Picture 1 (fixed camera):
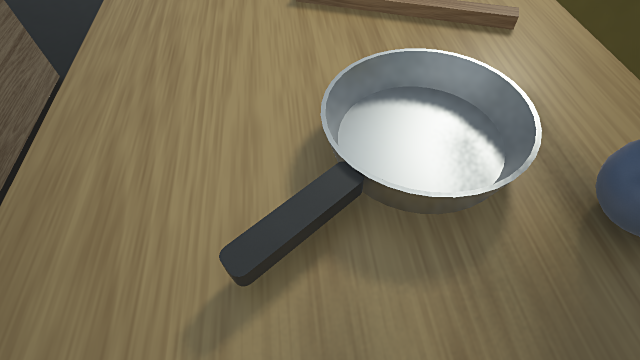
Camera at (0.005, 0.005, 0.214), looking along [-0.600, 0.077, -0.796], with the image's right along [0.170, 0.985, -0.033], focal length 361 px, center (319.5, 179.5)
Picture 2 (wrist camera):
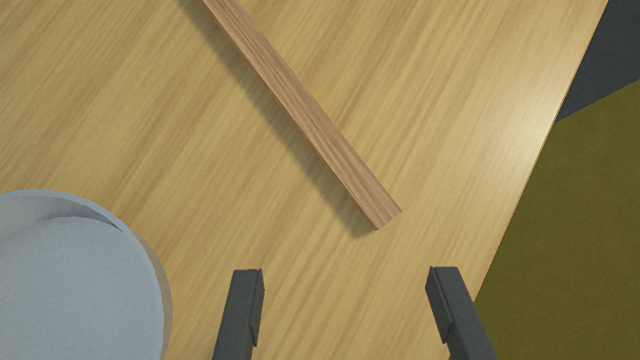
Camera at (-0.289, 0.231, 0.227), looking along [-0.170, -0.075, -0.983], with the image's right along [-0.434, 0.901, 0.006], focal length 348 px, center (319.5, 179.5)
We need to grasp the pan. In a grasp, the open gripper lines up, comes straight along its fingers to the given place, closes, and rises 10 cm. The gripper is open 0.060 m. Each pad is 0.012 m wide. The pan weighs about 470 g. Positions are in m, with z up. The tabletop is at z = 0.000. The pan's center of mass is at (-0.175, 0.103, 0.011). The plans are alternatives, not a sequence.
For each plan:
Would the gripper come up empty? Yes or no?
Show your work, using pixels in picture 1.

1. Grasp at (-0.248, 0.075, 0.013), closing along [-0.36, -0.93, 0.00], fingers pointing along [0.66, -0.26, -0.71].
Open fingertips: (323, 78) and (391, 85)
Their height above the table: 0.013 m
Way in: a finger hits the pan at (407, 49).
Answer: Yes

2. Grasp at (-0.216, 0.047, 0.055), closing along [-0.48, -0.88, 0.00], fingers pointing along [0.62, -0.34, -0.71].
Open fingertips: (294, 59) and (373, 73)
Their height above the table: 0.055 m
Way in: clear.
Between the pads: nothing. They close 0.024 m short of it.
Answer: Yes
